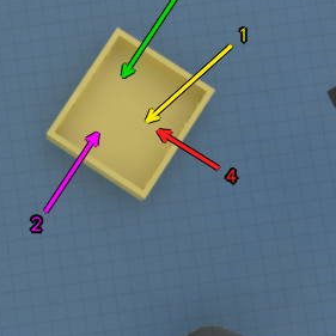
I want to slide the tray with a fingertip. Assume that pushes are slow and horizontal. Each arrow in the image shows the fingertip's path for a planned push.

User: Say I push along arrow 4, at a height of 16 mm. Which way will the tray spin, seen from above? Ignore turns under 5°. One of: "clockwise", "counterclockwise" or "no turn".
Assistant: no turn
